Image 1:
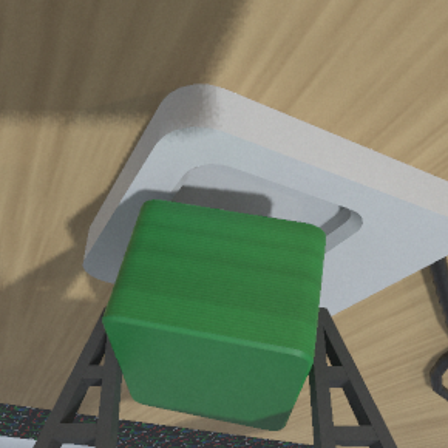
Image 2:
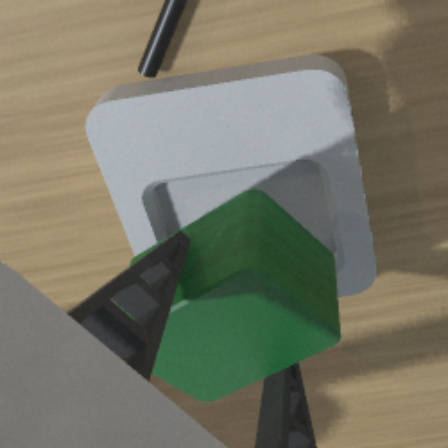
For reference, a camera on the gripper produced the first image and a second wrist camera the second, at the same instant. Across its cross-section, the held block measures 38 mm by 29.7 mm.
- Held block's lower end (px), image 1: (229, 272)
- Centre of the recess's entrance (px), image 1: (231, 246)
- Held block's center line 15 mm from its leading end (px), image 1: (213, 347)
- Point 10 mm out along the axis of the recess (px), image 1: (230, 292)
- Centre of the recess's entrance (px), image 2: (246, 231)
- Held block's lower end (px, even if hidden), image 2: (233, 259)
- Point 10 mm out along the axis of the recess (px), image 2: (241, 259)
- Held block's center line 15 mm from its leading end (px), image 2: (228, 315)
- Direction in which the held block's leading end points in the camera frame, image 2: [-0.05, -0.62, 0.79]
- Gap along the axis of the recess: 7.4 mm
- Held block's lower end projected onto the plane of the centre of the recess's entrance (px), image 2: (237, 238)
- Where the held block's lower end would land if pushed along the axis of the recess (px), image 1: (230, 238)

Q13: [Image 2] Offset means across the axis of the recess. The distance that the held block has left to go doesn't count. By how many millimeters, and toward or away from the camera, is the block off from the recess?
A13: 2.4 mm away from the camera.

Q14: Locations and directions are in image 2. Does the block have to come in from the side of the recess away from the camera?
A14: Yes

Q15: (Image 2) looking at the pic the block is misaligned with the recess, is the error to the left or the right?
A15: to the left

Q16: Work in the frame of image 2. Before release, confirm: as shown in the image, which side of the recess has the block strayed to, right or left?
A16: Left

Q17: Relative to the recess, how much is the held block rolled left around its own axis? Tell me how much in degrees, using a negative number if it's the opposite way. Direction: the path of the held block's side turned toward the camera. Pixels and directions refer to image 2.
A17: 27

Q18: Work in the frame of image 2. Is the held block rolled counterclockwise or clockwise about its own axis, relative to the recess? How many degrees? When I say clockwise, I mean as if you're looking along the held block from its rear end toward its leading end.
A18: 27° counterclockwise

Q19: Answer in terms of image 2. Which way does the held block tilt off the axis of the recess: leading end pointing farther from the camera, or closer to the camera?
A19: Closer

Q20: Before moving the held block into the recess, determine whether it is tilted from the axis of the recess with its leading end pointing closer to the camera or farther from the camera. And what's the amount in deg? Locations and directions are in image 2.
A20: 9° closer

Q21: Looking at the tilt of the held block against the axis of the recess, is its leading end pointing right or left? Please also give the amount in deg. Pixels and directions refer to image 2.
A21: 4° left

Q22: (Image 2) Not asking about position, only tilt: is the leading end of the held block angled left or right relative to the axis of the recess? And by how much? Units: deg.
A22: 4° left
